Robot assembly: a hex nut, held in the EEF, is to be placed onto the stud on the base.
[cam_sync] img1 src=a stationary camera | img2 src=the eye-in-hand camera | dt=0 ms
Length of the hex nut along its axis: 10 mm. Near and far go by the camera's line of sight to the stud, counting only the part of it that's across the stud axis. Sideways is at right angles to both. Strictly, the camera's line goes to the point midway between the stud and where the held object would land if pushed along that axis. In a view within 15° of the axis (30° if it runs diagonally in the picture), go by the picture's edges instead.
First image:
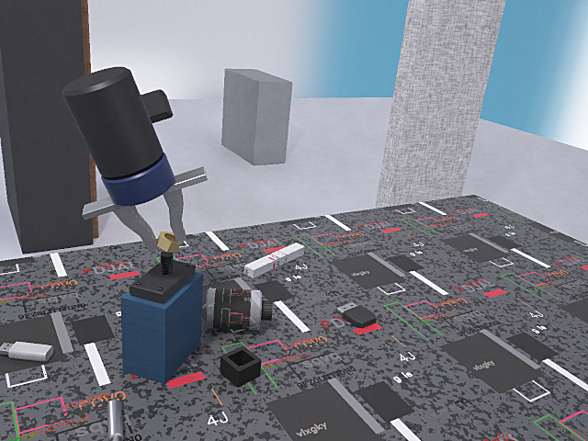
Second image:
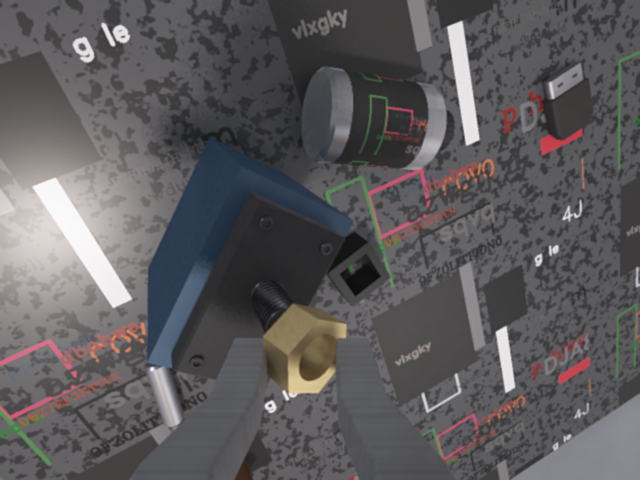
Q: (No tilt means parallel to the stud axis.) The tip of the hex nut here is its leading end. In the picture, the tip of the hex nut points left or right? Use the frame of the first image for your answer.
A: left
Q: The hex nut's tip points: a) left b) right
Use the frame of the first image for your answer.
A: a
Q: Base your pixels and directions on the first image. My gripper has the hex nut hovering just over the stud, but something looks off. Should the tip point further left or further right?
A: Further right.
